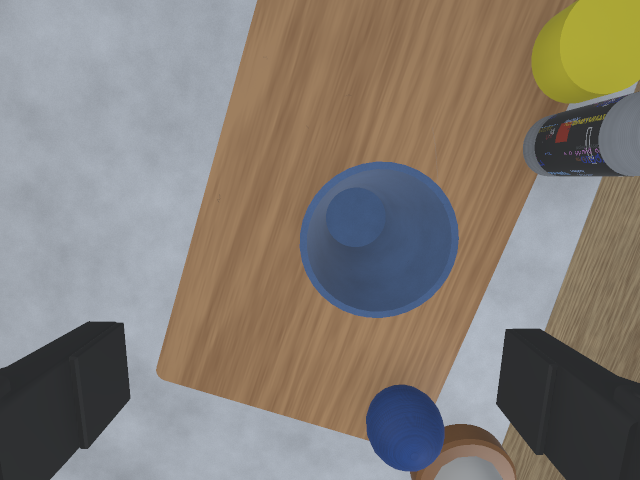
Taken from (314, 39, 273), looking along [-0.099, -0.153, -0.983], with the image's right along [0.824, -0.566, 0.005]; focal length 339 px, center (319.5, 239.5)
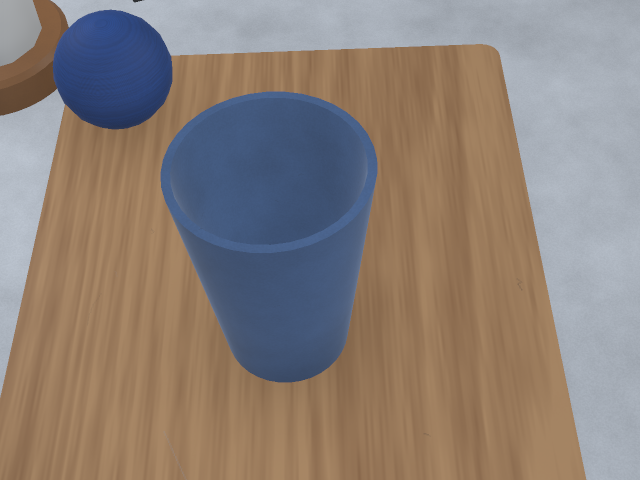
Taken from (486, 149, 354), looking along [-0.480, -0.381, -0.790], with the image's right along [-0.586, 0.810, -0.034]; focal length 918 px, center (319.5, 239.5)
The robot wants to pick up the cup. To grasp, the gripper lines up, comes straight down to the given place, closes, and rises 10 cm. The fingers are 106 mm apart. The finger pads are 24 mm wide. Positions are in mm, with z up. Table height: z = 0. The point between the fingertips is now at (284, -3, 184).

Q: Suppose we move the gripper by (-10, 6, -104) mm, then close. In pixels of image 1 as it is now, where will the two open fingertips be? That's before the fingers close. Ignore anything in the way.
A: (205, 268) and (386, 271)

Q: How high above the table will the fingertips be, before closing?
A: 80 mm

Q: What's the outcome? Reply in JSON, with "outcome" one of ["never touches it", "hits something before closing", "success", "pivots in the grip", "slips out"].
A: {"outcome": "hits something before closing"}

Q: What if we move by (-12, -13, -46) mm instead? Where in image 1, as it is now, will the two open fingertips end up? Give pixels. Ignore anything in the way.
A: (186, 340) and (434, 344)

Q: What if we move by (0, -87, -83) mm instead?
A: (309, 398) and (497, 401)

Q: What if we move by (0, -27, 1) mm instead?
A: (185, 432) and (545, 437)

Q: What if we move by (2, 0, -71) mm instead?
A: (210, 281) and (427, 285)

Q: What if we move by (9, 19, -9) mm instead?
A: (126, 279) and (479, 285)

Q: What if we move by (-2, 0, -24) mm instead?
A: (160, 328) and (458, 333)

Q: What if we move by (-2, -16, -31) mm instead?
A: (194, 352) and (472, 357)

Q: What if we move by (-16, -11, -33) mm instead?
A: (162, 357) and (433, 361)
